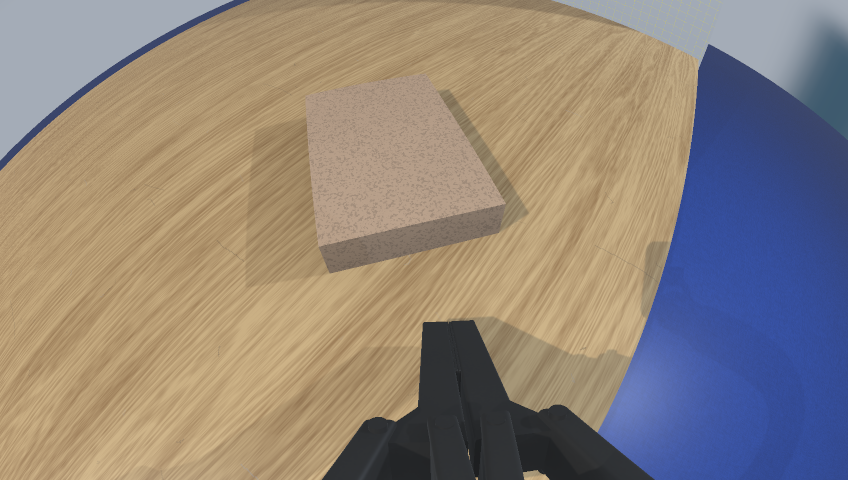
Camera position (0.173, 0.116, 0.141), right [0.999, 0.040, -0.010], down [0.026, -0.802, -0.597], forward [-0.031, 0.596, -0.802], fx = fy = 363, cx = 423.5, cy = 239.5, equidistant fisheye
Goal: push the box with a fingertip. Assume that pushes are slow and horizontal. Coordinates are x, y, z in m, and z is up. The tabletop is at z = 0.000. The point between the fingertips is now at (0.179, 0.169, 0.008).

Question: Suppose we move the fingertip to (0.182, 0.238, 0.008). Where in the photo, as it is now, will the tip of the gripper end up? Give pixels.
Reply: (453, 203)

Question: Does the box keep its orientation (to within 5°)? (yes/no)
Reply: no

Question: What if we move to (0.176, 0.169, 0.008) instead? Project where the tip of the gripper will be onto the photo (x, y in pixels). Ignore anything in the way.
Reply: (440, 336)

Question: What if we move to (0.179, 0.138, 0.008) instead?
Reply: (447, 413)

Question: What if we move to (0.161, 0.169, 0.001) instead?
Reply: (404, 341)

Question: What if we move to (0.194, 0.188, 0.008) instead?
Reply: (483, 293)
